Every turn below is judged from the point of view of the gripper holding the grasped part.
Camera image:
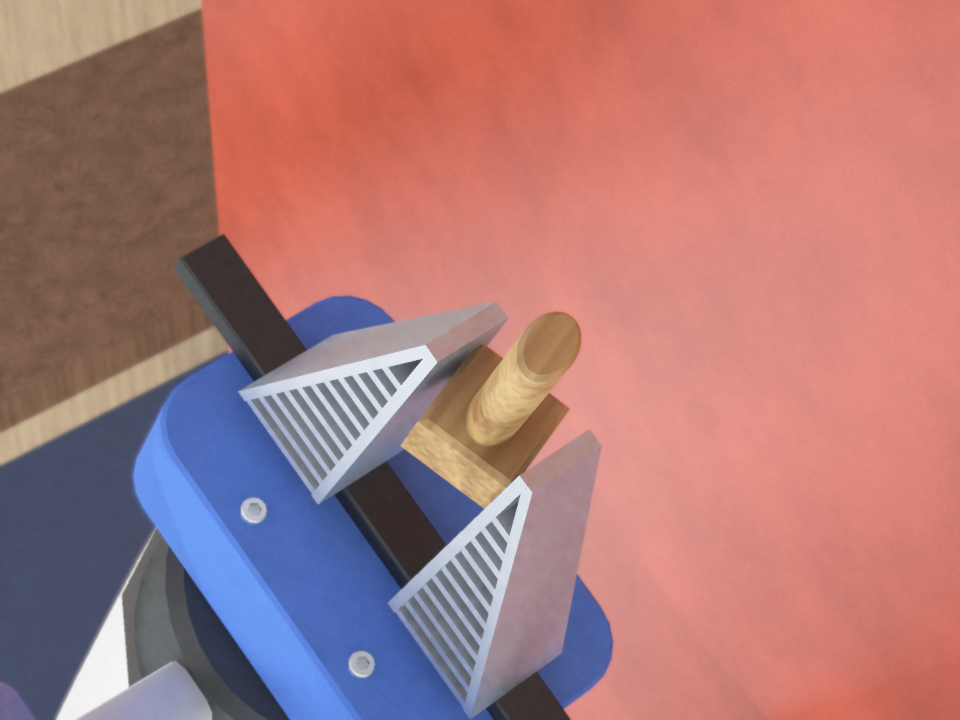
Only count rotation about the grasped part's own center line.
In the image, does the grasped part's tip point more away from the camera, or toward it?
Toward

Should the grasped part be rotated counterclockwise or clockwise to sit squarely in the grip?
Counterclockwise
